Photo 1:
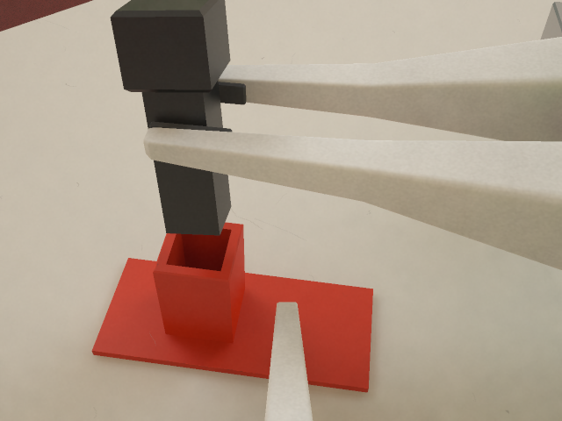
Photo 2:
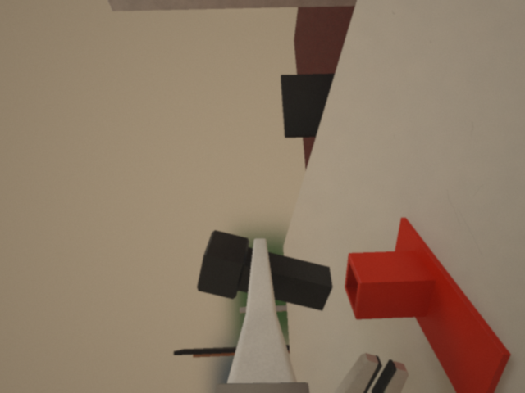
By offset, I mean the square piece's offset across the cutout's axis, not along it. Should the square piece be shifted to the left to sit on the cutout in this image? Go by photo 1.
Yes
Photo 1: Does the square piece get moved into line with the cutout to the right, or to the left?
left
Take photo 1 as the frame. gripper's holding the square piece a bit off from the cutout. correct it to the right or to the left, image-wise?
to the left
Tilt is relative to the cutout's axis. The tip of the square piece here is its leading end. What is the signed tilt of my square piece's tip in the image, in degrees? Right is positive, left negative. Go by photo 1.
2°
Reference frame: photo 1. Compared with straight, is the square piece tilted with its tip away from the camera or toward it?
It's tilted with its tip toward the camera.
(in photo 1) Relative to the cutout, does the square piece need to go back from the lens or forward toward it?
Back from the lens, 0.7 mm.
